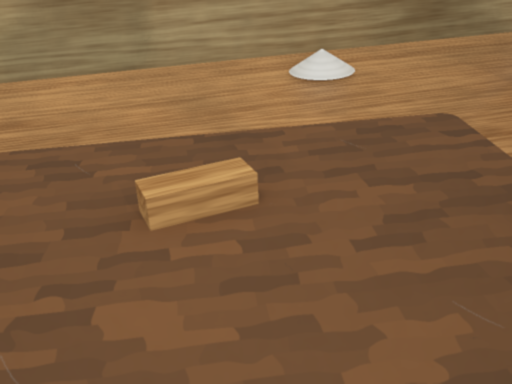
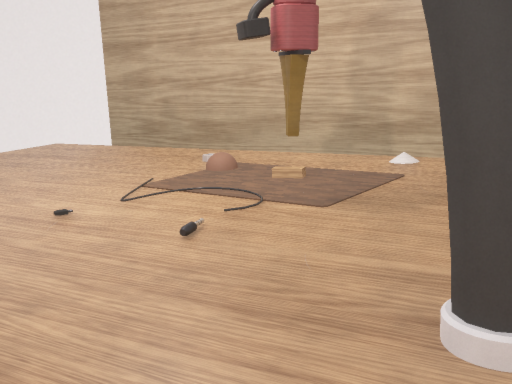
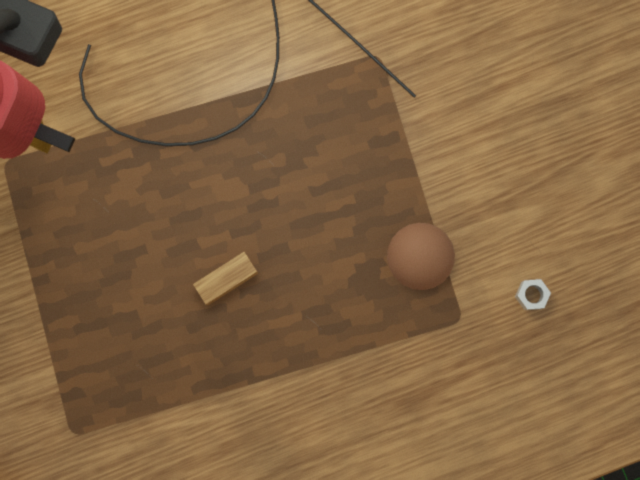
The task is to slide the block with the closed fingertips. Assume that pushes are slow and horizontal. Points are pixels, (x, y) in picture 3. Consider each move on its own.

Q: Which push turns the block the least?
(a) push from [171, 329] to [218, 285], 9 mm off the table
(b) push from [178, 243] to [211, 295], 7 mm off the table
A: (a)

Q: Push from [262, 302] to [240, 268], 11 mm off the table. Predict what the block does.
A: It slides, and turns counterclockwise by about 30° (seen from above).

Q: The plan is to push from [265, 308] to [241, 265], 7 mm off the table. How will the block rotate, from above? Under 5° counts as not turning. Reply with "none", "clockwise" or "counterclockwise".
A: counterclockwise

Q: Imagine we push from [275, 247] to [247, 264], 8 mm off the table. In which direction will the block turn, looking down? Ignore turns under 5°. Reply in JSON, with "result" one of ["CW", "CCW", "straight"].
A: {"result": "straight"}

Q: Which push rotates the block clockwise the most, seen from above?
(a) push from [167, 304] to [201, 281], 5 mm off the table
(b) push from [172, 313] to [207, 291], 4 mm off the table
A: (a)

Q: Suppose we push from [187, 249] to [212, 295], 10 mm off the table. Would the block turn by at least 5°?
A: Yes
